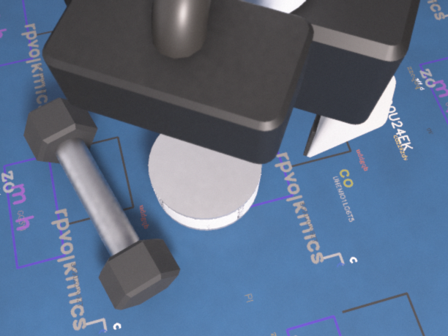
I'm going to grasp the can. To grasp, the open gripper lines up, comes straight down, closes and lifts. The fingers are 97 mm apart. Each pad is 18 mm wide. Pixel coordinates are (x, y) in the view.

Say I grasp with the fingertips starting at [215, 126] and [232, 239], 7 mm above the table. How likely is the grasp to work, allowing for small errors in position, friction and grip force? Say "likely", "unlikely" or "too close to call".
too close to call
